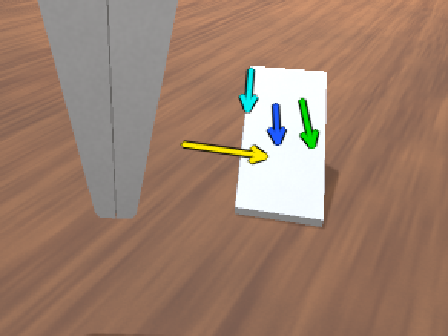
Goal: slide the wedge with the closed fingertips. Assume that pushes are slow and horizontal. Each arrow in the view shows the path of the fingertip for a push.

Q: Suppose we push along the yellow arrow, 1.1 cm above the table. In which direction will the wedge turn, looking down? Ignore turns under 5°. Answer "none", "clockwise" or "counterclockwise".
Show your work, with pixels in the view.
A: The push goes from (184, 144) to (264, 156).
In the view, it goes mostly right.
The center of mass is at (280, 143). Projected to the push's height, it's at (279, 148).
The push's line passes below the center of mass.
Pushing right, below the center of mass, turns it counterclockwise.
Answer: counterclockwise
